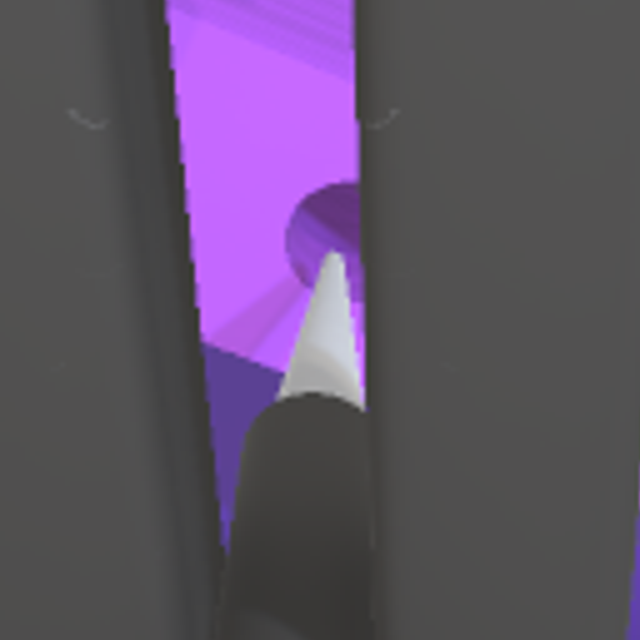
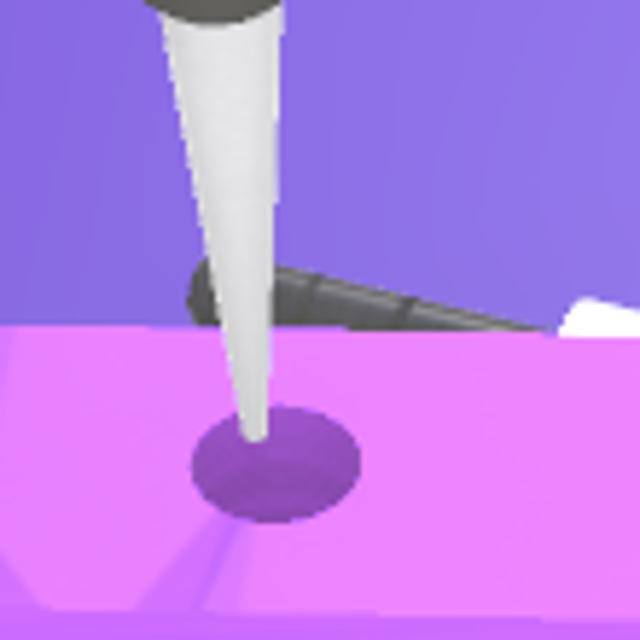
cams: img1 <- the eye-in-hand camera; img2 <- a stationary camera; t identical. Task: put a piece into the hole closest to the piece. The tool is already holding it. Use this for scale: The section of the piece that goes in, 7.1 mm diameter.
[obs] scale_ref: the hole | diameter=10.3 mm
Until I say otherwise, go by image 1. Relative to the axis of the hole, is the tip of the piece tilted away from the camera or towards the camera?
Away
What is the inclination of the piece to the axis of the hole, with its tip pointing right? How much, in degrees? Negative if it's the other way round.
0
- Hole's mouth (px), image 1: (350, 243)
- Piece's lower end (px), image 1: (334, 260)
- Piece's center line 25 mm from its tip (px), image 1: (320, 404)
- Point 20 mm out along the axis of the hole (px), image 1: (342, 371)
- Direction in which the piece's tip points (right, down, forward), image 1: [0.00, -0.60, 0.80]
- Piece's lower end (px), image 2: (255, 433)
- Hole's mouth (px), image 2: (276, 463)
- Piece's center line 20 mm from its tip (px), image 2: (233, 163)
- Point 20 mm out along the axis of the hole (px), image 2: (263, 210)
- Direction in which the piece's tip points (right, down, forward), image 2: [0.05, 0.81, 0.59]
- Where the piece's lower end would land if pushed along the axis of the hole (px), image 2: (256, 468)
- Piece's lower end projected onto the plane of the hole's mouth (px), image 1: (335, 243)
